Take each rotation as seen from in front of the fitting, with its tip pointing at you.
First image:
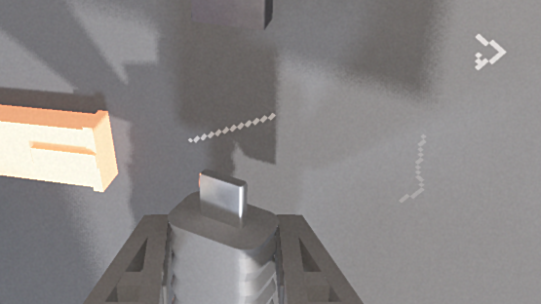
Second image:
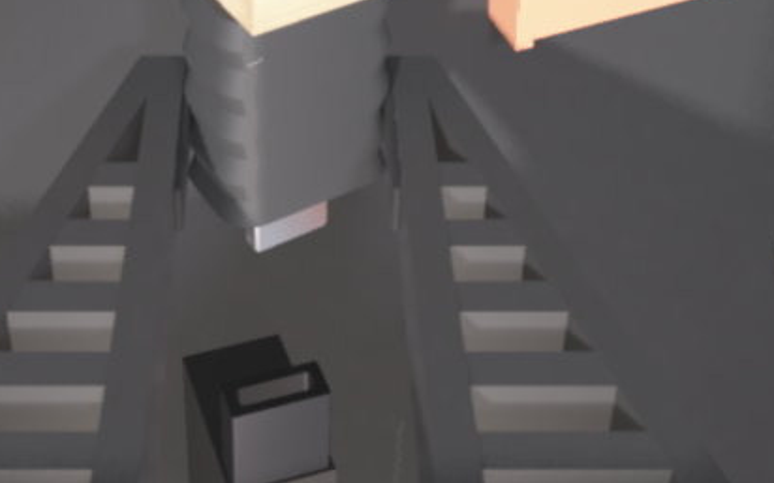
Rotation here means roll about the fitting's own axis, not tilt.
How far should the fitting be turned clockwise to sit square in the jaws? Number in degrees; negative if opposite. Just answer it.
-30

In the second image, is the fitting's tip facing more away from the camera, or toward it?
Away

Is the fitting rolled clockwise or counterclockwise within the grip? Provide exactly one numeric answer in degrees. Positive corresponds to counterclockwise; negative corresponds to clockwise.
-30
